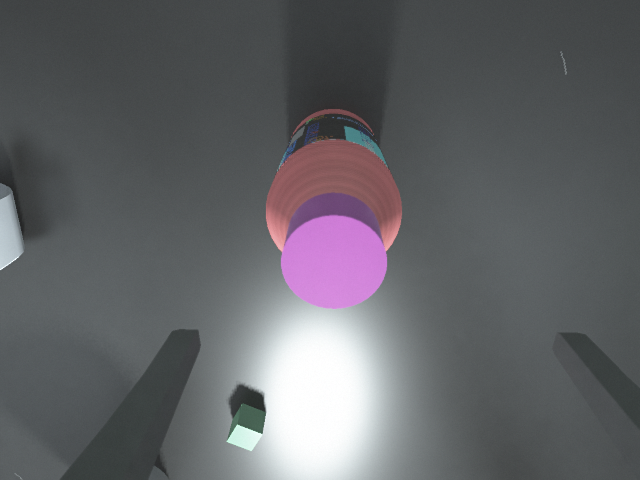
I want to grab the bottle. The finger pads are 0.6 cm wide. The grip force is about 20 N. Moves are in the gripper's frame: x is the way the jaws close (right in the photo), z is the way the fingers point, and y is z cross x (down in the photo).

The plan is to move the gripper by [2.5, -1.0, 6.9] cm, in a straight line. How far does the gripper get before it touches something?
About 4.6 cm
